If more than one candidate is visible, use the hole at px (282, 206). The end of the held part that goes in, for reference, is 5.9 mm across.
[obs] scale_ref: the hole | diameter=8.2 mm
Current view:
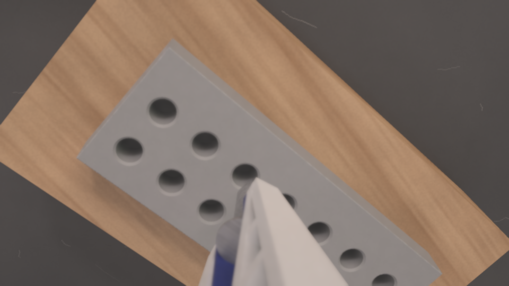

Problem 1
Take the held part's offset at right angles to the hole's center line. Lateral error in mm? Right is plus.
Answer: -9.3 mm

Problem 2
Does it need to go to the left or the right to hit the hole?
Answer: right

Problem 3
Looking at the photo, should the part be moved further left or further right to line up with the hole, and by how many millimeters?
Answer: Further right, 9.3 mm

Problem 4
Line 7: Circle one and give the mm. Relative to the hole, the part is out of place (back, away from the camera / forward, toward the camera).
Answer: Forward, toward the camera, 12.7 mm
